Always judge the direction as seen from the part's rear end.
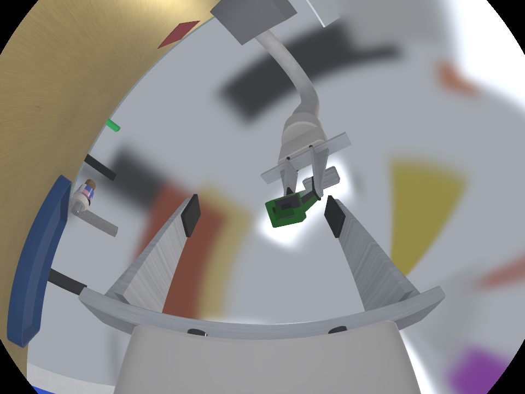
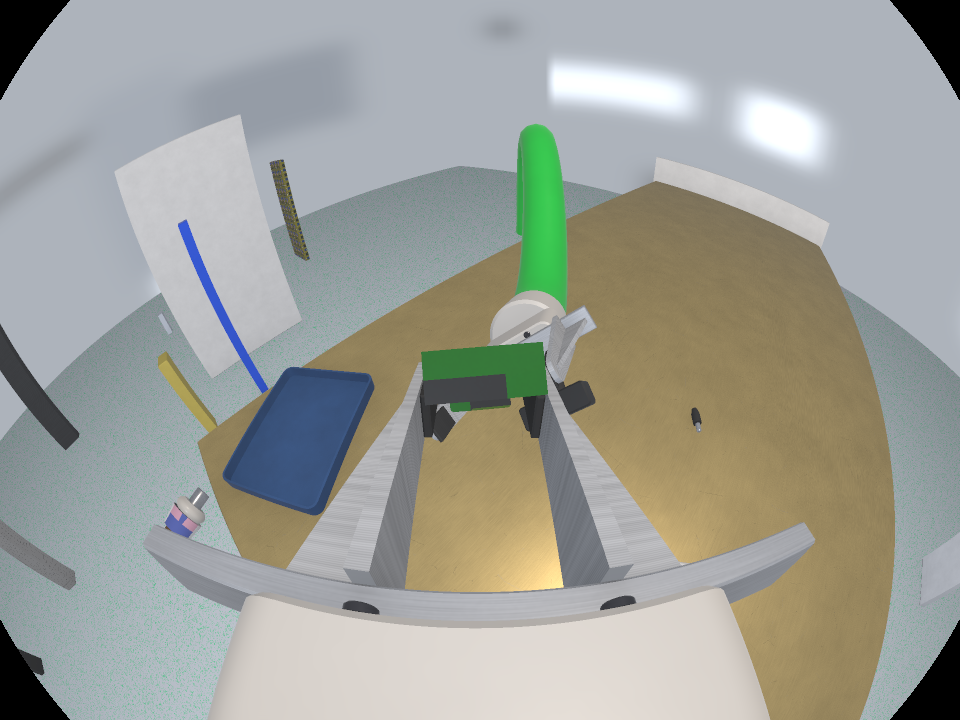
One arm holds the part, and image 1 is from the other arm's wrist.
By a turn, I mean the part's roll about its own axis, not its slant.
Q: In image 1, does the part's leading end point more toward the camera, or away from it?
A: toward

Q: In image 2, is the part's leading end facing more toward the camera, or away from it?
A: away

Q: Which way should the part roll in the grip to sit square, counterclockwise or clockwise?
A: clockwise
